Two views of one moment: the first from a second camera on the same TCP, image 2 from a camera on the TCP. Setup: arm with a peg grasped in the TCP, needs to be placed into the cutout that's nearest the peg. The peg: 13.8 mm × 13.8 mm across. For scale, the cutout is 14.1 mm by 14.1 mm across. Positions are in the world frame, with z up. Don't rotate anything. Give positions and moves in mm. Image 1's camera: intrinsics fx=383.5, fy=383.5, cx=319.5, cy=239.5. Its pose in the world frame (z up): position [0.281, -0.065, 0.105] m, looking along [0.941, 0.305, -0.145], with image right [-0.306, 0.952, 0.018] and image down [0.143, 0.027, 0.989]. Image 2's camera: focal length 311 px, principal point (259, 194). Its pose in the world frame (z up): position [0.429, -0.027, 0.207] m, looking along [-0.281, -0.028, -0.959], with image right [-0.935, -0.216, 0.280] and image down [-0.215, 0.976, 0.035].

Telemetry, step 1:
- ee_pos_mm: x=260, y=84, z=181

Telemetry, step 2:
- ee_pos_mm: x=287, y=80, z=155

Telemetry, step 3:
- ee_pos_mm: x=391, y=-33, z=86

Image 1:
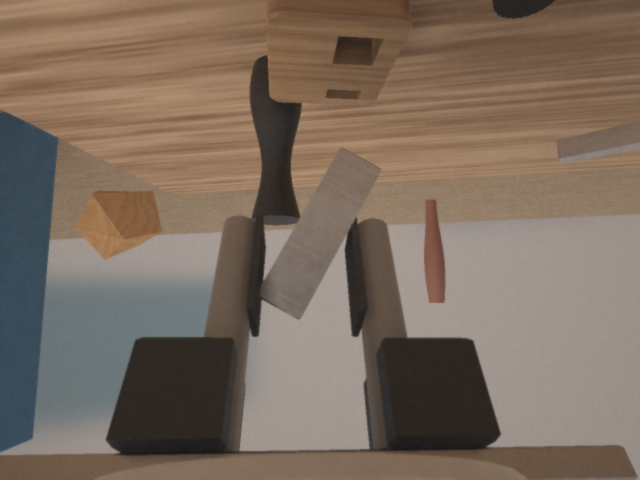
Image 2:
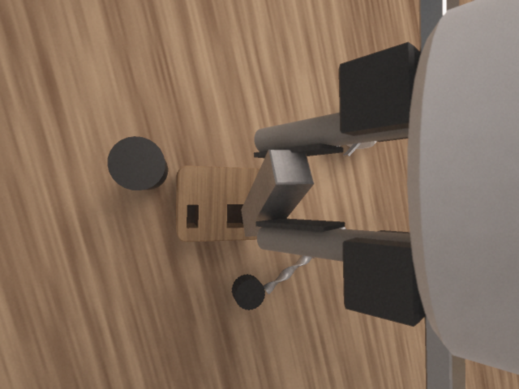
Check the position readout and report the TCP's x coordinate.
391
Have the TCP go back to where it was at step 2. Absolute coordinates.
x=287, y=80, z=155
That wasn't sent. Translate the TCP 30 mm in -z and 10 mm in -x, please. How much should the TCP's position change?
x=-10, y=0, z=-30
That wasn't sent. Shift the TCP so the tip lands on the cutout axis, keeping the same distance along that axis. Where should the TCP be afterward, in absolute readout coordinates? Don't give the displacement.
x=391, y=-32, z=86
